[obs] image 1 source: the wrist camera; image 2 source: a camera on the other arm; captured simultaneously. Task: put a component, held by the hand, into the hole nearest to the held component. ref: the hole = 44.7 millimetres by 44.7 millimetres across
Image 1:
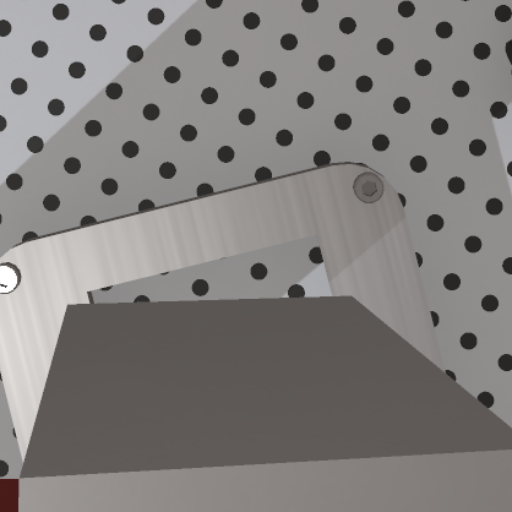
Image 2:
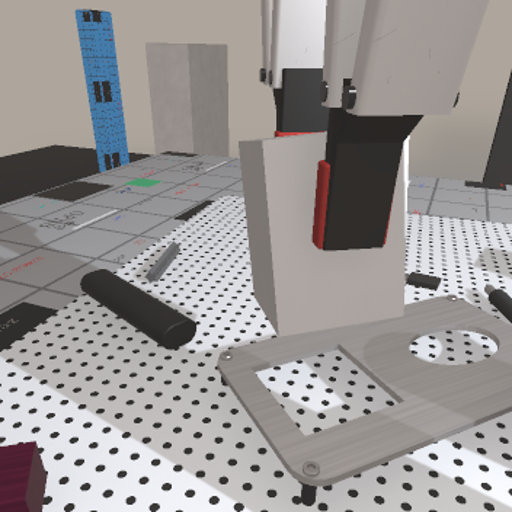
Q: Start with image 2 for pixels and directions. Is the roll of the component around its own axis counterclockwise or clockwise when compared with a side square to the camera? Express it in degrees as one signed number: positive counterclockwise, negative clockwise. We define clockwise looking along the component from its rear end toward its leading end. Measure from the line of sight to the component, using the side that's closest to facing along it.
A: 17
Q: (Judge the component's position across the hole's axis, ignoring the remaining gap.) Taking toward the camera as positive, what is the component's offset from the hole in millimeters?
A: 3.0 mm
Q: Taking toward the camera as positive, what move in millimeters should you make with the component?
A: -3.0 mm
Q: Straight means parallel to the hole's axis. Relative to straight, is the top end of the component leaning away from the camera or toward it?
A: It leans 7 degrees away from the camera.
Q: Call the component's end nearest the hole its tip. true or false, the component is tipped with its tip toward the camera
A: true
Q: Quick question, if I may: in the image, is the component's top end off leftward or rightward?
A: It is off 8° leftward.
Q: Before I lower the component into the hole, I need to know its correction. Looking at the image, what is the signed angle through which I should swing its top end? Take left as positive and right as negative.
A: -8°
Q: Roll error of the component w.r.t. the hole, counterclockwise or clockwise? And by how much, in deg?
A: clockwise, 15°
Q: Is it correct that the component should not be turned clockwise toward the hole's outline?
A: Yes
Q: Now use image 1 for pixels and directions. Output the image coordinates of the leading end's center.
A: x=212, y=448
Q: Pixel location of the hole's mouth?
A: x=230, y=379
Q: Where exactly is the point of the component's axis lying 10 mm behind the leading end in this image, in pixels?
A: x=220, y=478
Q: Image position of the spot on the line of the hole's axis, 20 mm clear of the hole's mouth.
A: x=226, y=428
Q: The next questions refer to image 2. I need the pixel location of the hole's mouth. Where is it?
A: x=324, y=383
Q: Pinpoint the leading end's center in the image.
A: x=321, y=305
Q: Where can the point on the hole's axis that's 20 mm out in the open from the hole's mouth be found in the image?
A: x=328, y=342
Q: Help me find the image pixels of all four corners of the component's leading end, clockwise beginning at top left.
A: x=254, y=296, x=354, y=281, x=403, y=316, x=278, y=337
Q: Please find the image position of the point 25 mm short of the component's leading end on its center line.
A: x=318, y=236
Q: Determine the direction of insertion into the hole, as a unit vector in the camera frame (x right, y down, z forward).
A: [-0.01, 0.85, 0.52]
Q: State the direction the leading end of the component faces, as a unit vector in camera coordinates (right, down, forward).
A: [0.10, 0.92, 0.39]
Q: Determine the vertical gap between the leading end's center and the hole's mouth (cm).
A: 3.70 cm
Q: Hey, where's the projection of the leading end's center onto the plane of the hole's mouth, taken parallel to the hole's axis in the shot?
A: x=313, y=386
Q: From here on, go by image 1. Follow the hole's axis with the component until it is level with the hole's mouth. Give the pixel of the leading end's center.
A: x=223, y=352
